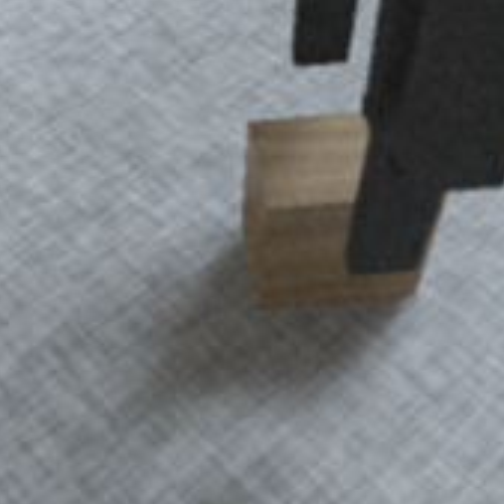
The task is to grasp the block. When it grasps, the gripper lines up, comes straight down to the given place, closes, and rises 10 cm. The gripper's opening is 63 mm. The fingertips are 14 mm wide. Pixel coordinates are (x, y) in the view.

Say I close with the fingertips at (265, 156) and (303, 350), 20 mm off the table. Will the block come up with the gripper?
Yes
